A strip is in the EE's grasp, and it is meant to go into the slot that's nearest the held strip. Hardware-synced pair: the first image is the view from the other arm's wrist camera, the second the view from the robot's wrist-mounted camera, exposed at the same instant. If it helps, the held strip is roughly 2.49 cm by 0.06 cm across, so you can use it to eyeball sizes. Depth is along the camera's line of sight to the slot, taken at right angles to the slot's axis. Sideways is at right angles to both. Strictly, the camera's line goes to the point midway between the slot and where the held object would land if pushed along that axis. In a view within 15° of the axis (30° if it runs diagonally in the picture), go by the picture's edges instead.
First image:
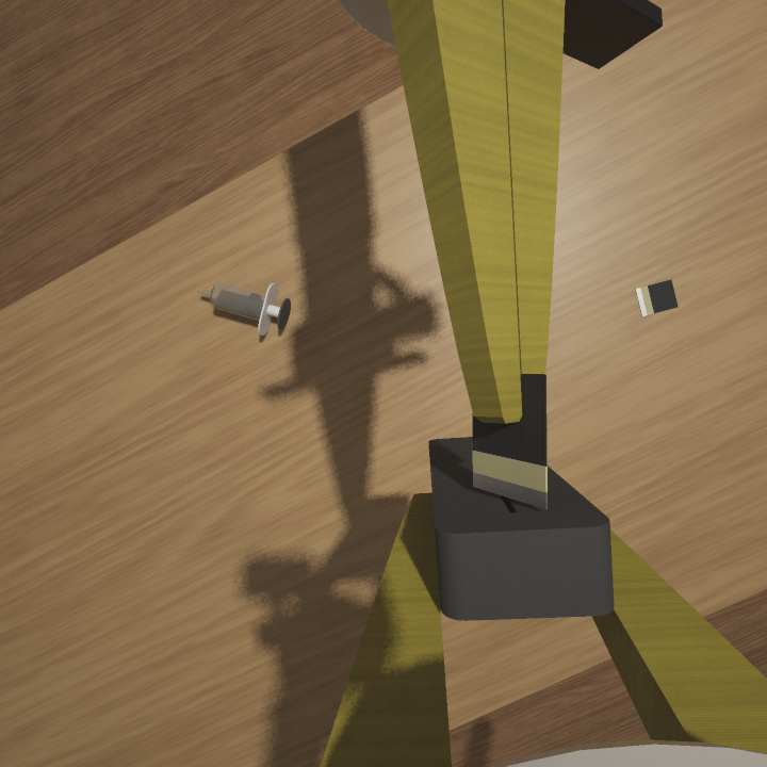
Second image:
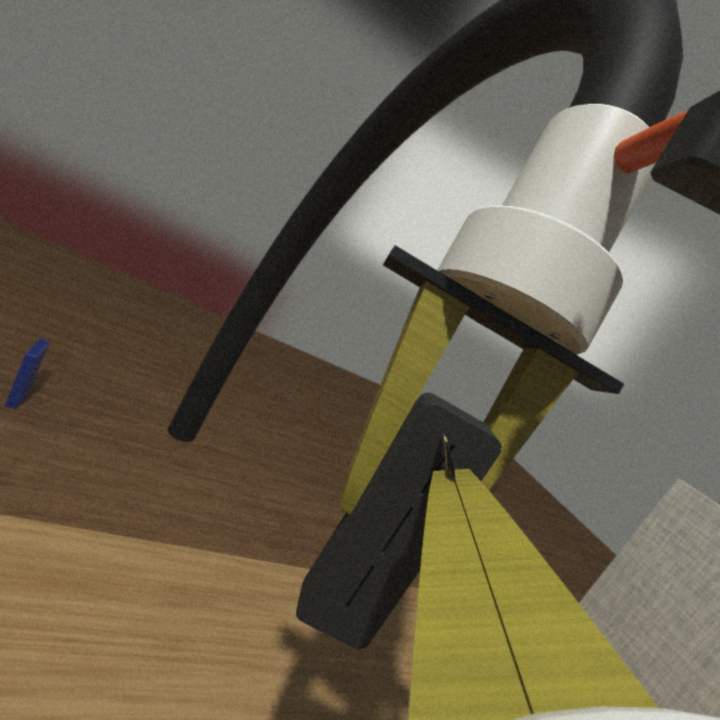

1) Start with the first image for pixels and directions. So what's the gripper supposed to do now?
Swing the strip's tail end 3° to the left, pivoting on its leading end. Turn it 35° clockwise, as seen from its tail end. Shift the strip 0.07 cm to the left and 0.57 cm away from the viewer. Then guide it straight in.
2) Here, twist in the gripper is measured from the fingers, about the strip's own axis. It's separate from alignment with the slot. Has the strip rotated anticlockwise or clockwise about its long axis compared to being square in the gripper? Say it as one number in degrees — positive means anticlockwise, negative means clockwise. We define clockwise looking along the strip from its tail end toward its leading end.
0
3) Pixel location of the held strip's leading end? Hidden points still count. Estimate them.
[507, 496]
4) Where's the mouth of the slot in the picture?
[504, 496]
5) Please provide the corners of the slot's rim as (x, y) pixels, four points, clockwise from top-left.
[494, 483], [499, 483], [516, 512], [510, 512]
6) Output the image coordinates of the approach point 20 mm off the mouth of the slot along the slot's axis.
[499, 421]
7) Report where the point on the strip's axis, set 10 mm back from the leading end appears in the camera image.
[506, 457]
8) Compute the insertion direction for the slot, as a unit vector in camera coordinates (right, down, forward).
[0.08, 1.00, 0.06]
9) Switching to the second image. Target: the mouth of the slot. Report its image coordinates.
[437, 470]
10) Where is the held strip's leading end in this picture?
[445, 461]
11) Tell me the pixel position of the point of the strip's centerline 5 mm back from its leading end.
[446, 466]
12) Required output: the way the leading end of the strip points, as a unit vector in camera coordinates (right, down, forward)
[0.05, -0.18, 0.98]
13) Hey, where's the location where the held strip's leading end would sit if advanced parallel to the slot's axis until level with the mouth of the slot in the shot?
[444, 459]
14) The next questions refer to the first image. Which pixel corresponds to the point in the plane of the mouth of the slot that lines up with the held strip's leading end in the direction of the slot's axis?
[507, 503]
